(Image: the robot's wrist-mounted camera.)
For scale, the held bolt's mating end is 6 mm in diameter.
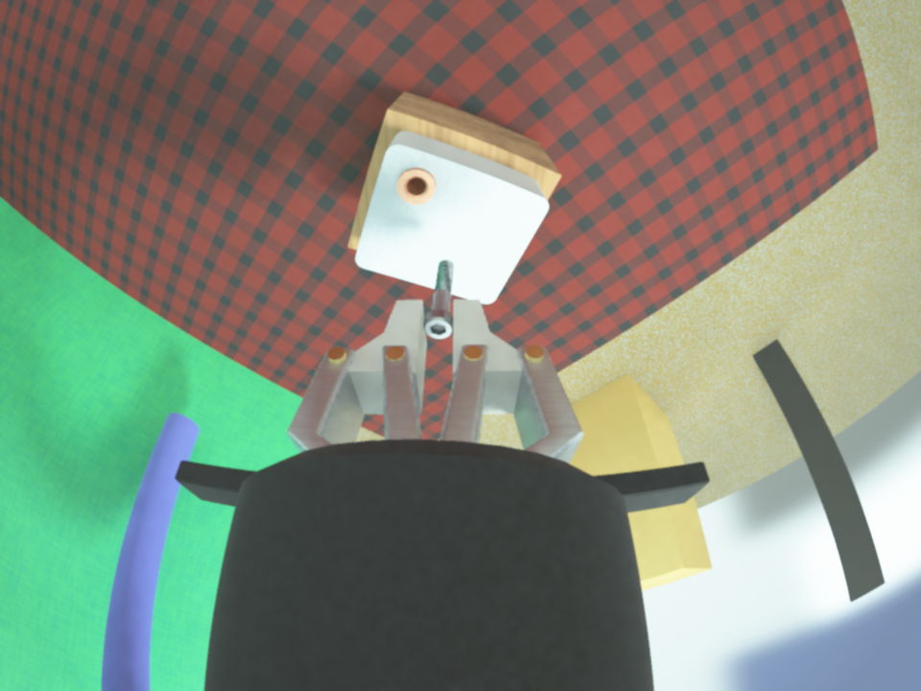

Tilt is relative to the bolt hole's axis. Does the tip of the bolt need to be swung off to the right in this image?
No.
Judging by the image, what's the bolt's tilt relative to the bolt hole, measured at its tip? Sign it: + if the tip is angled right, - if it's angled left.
2.8°
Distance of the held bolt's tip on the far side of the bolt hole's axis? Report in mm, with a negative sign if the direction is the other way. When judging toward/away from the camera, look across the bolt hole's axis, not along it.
21
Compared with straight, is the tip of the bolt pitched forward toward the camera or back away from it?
The tip is pitched forward toward the camera.
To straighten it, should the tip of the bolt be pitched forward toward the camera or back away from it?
The tip should be pitched back away from the camera.
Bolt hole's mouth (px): [416, 187]
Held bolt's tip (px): [446, 265]
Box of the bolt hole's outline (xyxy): [406, 178, 426, 196]
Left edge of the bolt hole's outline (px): [406, 186]
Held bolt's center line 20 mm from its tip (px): [441, 302]
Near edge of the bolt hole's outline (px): [417, 178]
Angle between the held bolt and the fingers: 4.1 degrees
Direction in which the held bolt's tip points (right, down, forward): [0.05, -0.75, 0.66]
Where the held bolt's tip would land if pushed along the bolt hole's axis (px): [447, 238]
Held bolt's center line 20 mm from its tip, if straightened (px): [444, 300]
